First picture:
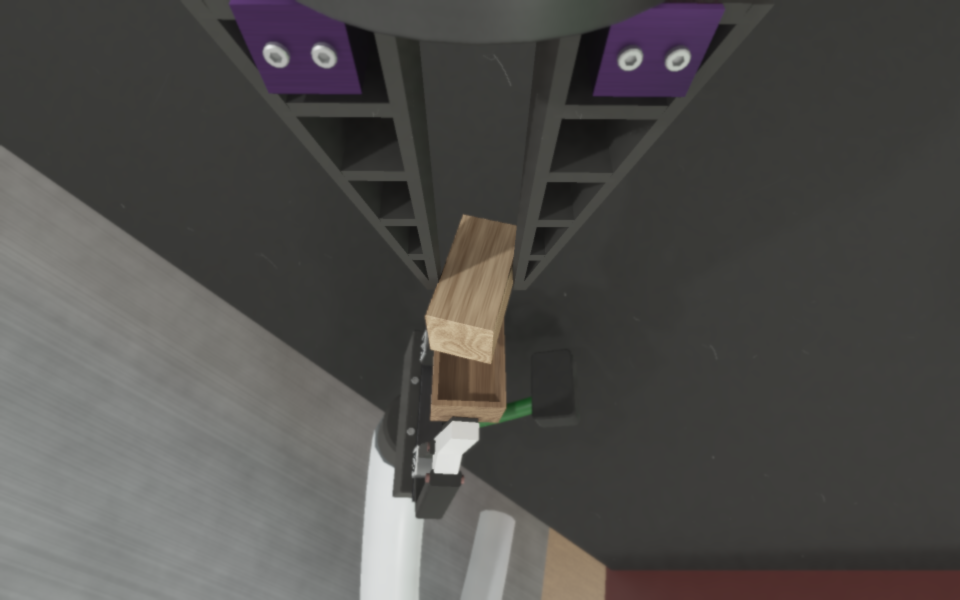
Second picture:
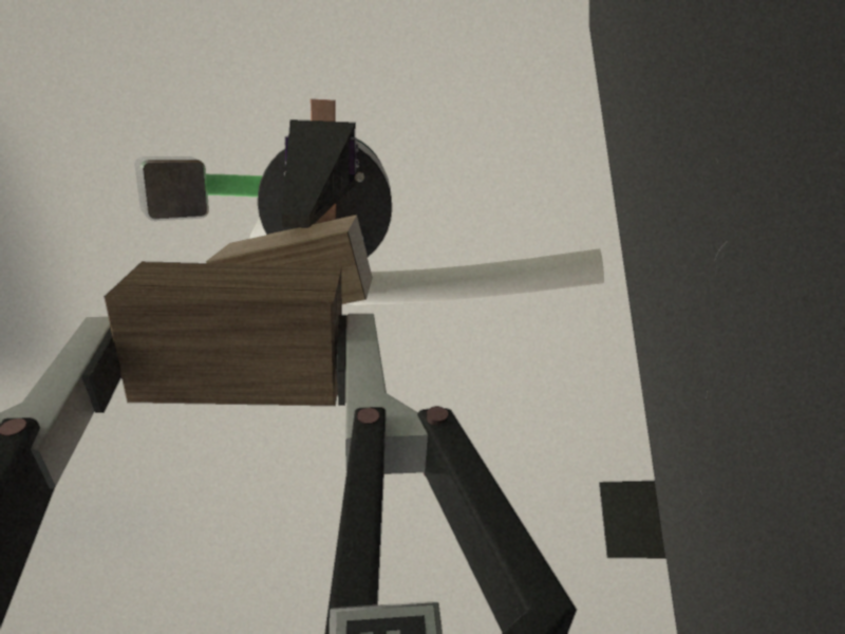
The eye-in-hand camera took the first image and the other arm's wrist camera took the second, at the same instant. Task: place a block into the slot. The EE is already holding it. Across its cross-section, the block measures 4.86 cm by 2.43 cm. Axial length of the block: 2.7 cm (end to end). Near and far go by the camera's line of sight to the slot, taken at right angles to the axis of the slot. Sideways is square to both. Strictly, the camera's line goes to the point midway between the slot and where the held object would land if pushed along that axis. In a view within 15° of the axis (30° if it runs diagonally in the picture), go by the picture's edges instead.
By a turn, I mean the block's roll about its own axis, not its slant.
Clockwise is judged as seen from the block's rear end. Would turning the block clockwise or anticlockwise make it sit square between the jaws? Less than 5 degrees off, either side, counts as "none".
anticlockwise
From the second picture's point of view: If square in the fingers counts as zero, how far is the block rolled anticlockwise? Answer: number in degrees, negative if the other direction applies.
15
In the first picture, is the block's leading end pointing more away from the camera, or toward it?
away
